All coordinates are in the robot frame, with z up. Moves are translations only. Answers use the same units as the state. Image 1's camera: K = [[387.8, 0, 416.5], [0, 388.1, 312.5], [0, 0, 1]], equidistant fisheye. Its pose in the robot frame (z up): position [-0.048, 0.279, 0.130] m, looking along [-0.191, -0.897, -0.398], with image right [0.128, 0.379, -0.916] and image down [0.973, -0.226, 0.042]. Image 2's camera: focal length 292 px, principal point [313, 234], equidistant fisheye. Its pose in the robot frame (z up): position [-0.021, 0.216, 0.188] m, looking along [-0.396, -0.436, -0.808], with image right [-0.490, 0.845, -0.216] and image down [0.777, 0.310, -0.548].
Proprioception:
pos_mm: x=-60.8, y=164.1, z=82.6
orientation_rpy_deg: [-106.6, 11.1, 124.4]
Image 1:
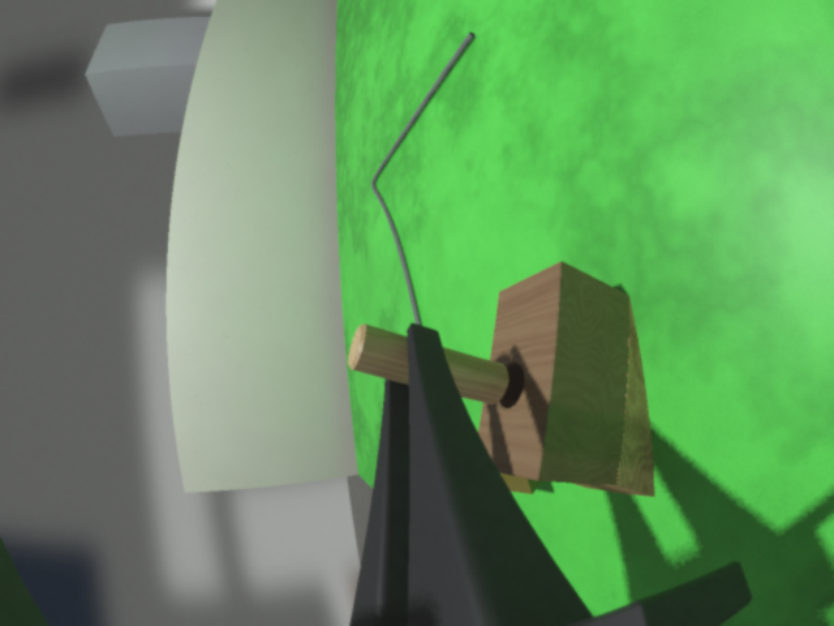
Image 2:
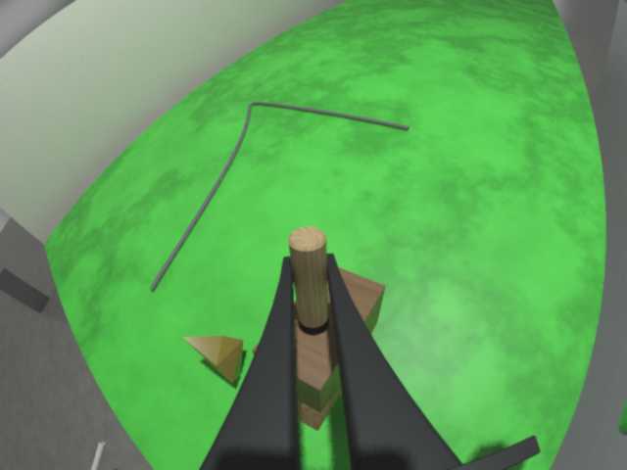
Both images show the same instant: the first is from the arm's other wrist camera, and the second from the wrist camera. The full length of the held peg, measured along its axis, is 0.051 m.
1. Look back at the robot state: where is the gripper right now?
x=-60.8, y=164.1, z=82.6

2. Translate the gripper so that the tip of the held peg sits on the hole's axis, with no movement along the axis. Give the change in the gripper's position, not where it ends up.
x=-0.6, y=-0.4, z=-0.2
